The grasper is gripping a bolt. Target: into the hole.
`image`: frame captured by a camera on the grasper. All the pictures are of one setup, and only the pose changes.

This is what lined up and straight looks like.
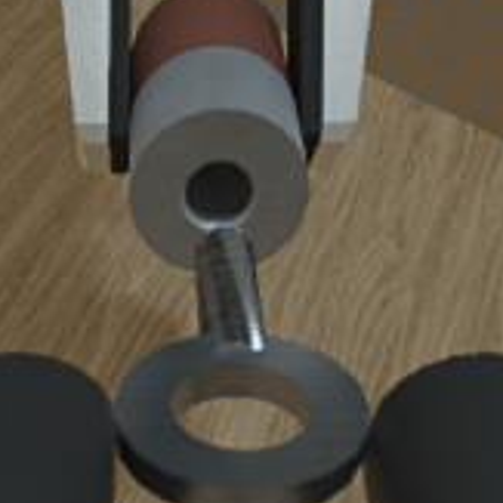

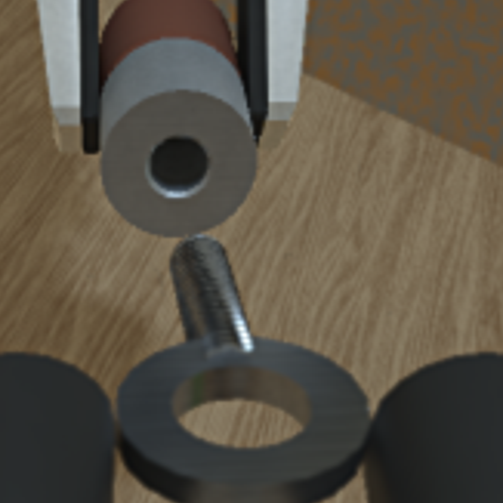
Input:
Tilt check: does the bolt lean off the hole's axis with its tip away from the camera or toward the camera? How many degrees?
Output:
Away, 1°

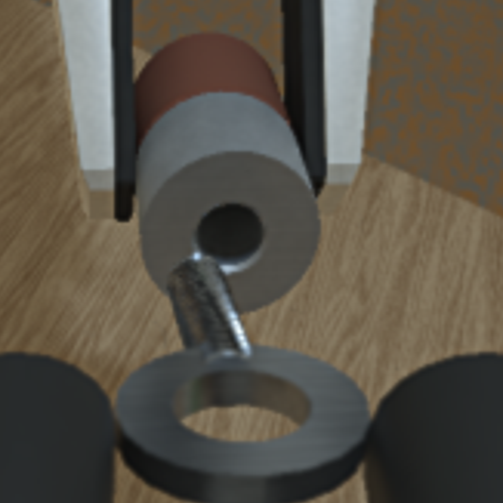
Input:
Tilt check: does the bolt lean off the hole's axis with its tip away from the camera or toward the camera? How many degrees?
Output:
Away, 3°

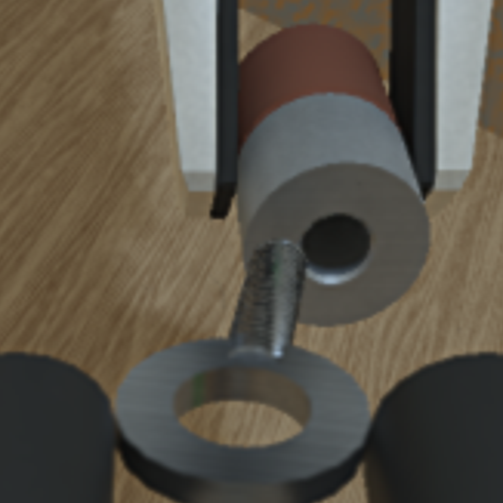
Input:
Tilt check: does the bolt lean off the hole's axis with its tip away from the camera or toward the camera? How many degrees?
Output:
Away, 6°

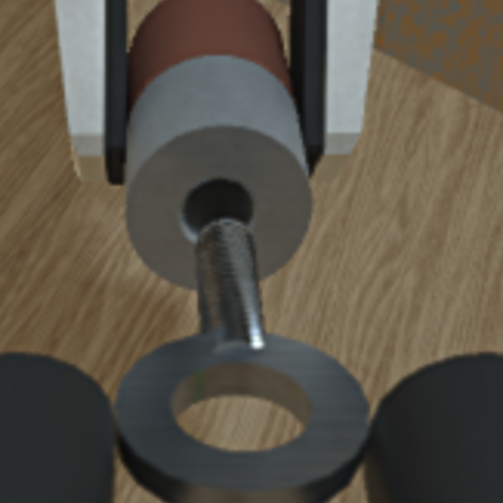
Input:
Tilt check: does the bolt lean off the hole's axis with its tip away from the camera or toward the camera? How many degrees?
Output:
0°

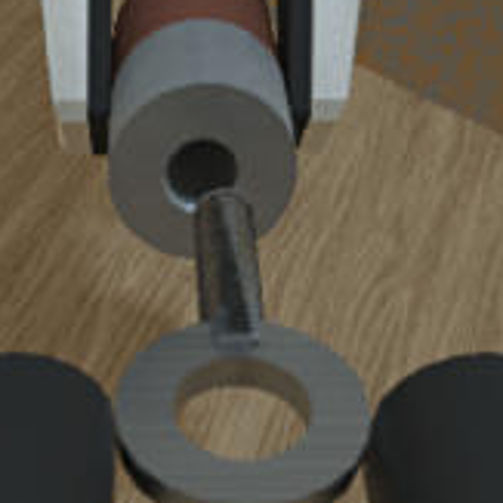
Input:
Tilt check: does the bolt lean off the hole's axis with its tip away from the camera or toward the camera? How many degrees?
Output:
Toward, 9°

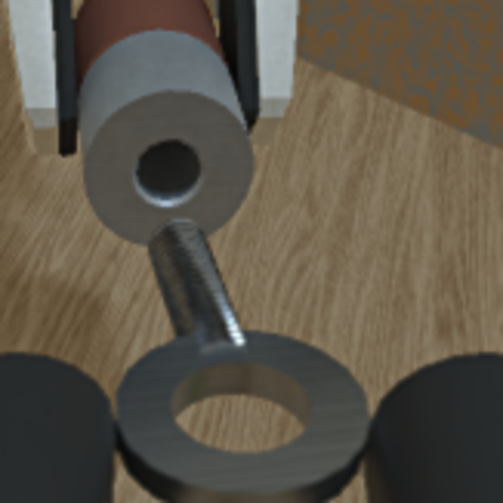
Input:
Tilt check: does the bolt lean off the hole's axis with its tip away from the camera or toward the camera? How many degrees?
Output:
Toward, 2°

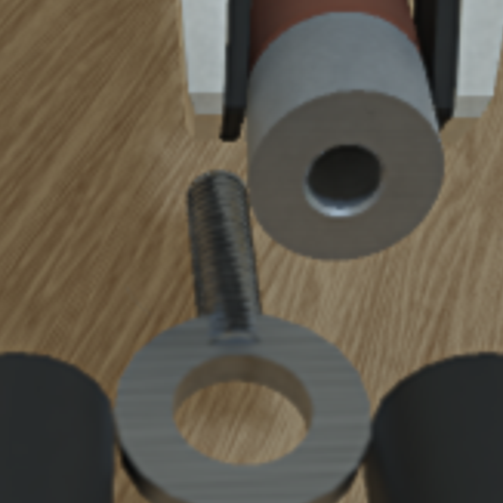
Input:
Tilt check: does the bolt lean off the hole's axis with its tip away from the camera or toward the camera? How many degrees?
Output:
Toward, 10°
